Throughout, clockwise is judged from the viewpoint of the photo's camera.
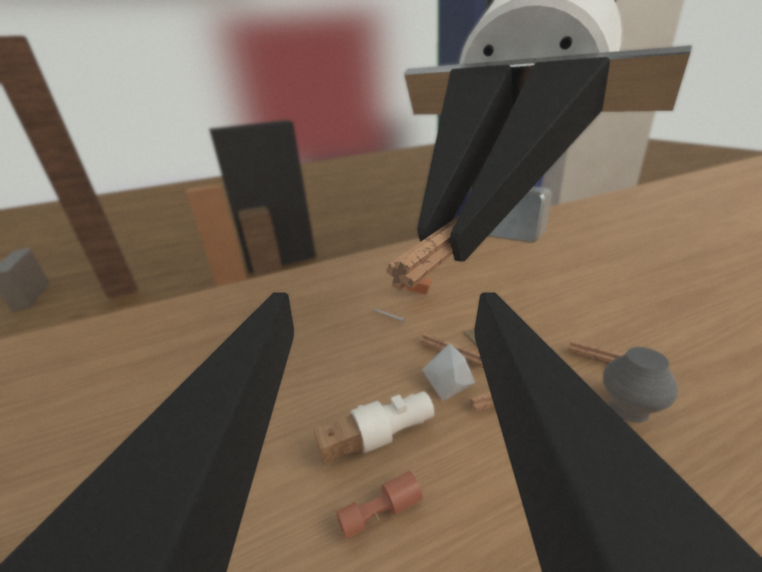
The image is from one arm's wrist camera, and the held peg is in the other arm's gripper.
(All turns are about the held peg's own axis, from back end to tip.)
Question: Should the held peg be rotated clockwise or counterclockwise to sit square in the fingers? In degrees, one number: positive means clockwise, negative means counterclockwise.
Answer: -23

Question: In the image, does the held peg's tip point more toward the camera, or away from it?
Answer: Toward
